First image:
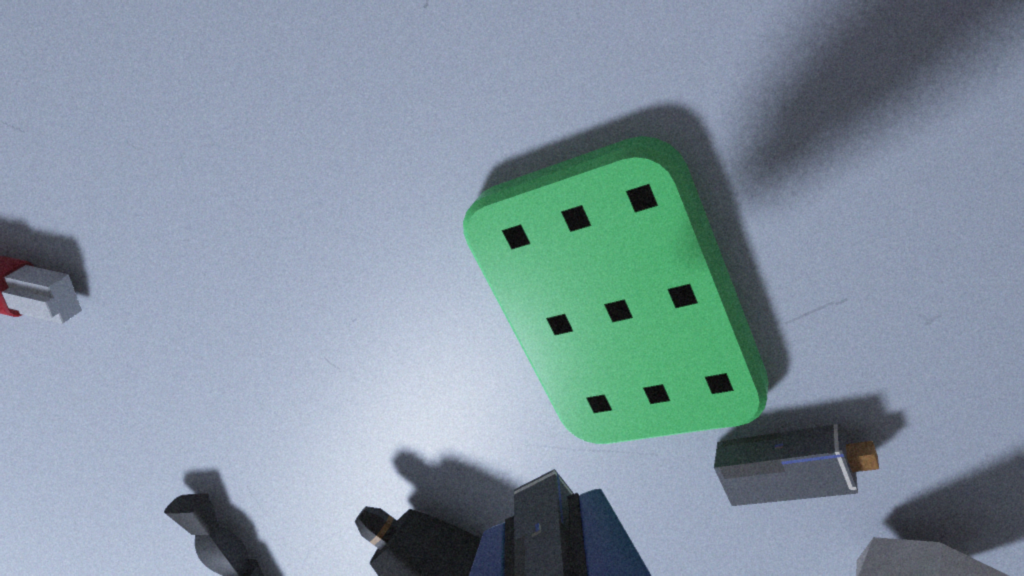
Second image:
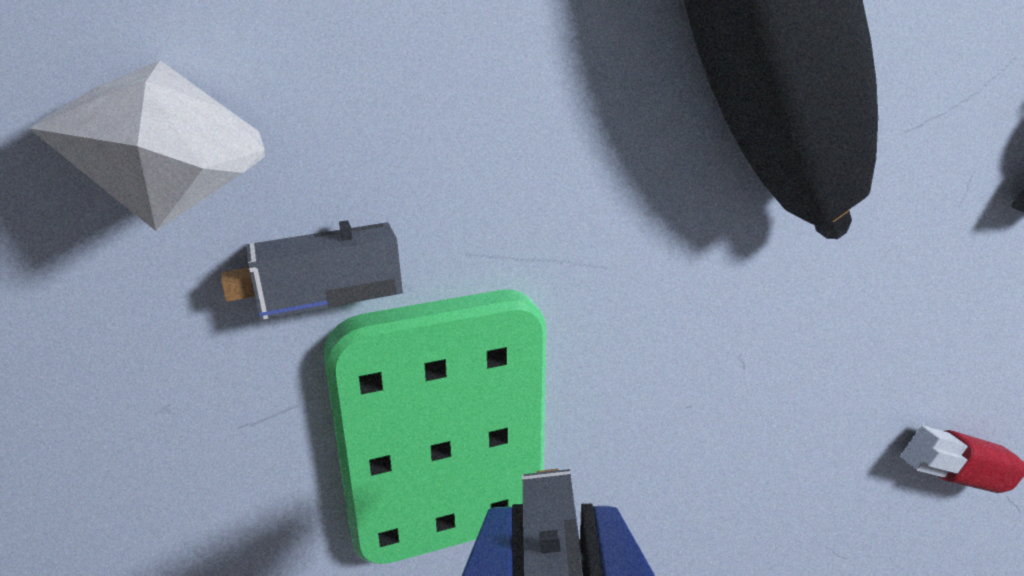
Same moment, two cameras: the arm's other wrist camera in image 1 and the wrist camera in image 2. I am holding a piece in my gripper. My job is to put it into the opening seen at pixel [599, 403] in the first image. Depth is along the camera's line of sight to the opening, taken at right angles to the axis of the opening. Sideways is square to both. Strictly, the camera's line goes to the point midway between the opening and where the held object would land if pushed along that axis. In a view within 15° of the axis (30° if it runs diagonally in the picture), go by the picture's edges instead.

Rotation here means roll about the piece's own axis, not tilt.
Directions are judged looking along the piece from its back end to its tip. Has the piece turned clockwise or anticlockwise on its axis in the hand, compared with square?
Anticlockwise
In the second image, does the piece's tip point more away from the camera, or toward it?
Away
